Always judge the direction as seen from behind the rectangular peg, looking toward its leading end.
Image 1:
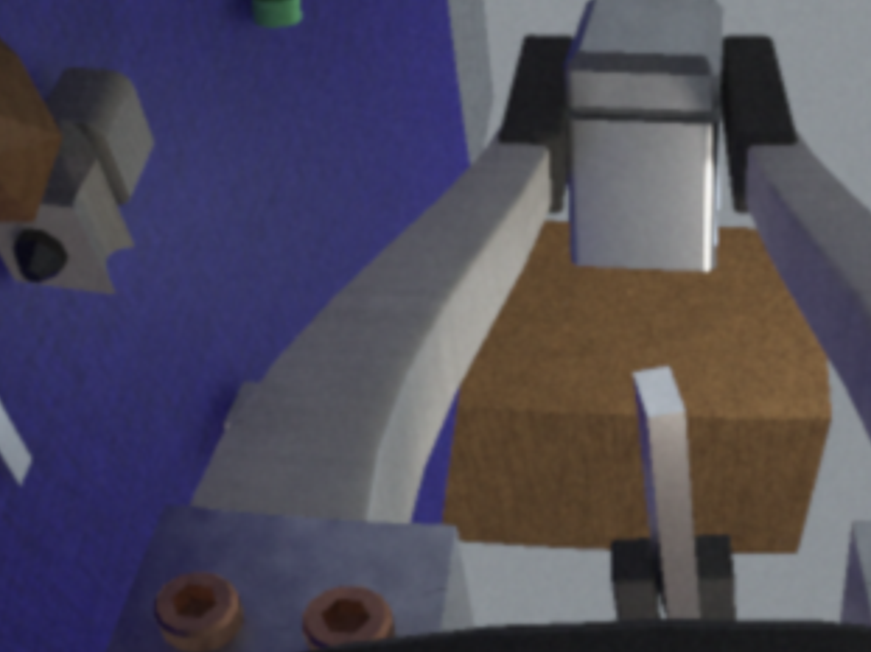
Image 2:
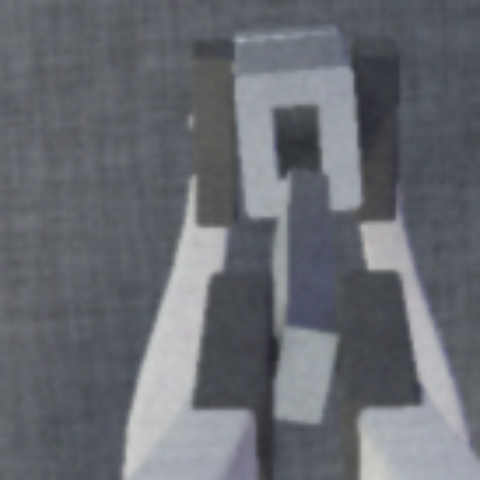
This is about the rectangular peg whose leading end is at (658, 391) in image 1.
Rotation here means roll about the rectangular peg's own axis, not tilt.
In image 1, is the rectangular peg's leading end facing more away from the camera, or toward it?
toward
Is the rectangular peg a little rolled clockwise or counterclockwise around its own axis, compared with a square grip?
clockwise
